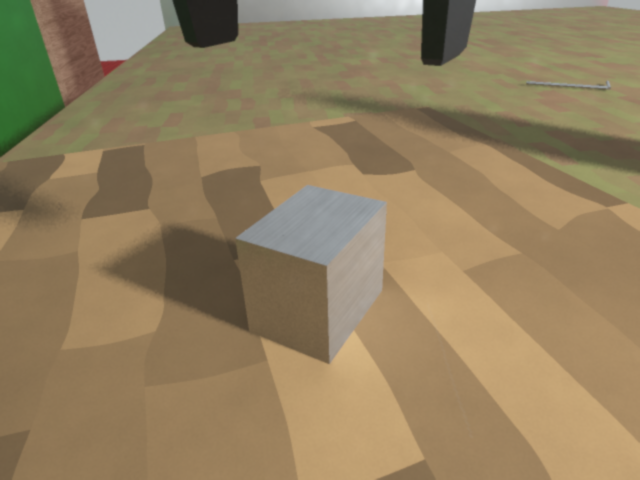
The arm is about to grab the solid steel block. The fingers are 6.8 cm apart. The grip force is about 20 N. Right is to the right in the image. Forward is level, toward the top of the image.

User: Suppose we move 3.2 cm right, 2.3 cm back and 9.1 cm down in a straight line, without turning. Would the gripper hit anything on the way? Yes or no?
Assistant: Yes
